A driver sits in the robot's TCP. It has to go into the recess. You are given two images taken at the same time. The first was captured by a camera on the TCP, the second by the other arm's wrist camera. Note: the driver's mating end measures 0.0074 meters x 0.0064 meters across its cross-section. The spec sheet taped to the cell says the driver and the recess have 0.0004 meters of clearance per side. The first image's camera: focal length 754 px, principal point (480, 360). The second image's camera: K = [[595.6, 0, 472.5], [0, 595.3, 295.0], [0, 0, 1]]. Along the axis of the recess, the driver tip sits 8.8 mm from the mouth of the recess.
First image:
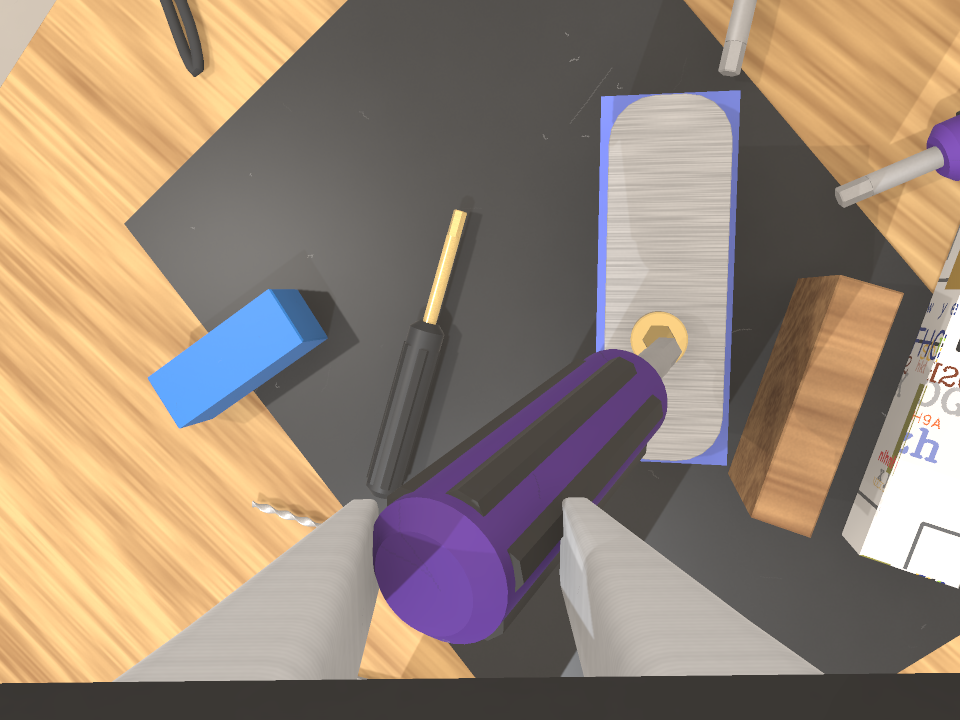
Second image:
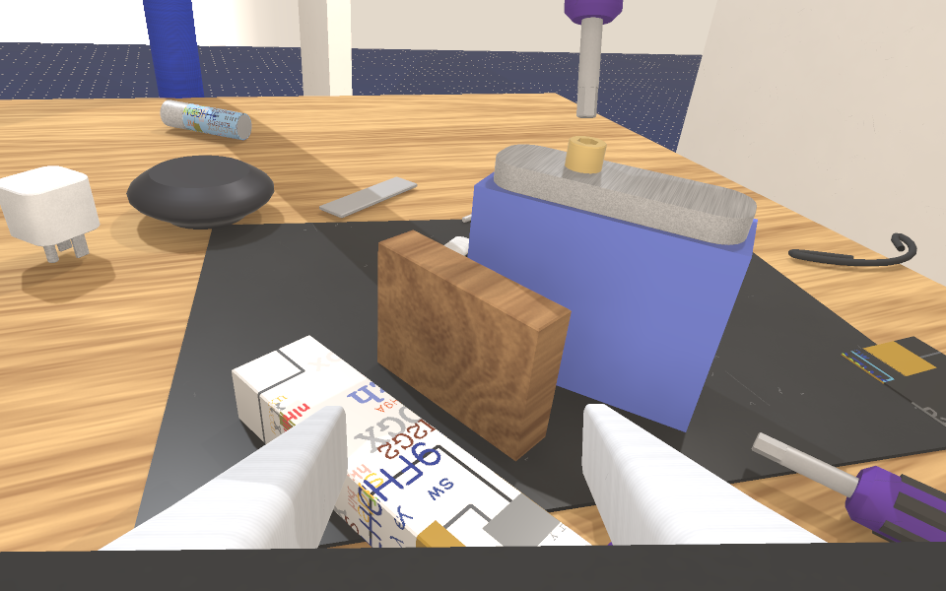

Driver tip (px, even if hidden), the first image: (667, 350)
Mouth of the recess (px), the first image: (659, 340)
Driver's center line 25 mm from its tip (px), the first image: (634, 381)
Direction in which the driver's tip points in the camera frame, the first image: [0.48, -0.27, 0.83]
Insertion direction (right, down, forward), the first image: [0.20, -0.09, 0.98]
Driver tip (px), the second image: (586, 117)
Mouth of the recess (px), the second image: (587, 141)
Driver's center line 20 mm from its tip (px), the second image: (589, 58)
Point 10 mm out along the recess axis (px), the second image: (593, 114)
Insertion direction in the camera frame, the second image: [-0.09, 0.85, 0.52]
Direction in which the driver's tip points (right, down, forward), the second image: [-0.03, 0.98, 0.18]
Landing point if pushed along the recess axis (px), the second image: (581, 141)
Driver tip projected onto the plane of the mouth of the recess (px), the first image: (665, 347)

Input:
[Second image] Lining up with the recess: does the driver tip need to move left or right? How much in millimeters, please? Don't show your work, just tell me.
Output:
2.2 mm right

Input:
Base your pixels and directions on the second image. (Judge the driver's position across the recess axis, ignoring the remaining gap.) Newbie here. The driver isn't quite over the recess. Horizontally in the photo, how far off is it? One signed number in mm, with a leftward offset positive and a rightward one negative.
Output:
+2.2 mm

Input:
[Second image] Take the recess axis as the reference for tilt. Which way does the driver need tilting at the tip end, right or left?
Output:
Left

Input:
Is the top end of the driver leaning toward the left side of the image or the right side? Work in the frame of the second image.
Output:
Left side

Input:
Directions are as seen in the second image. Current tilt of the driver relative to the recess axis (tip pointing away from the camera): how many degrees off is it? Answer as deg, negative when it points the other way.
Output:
-20.1

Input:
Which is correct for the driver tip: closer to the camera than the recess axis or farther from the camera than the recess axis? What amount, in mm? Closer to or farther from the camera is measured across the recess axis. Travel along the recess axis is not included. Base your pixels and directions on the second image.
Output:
1.2 mm closer

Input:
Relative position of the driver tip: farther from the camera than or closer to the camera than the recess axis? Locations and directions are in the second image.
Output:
Closer

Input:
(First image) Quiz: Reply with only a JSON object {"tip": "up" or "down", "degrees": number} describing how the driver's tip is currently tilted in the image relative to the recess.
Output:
{"tip": "up", "degrees": 11.6}

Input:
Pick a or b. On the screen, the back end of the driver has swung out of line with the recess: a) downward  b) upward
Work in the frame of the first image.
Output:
a
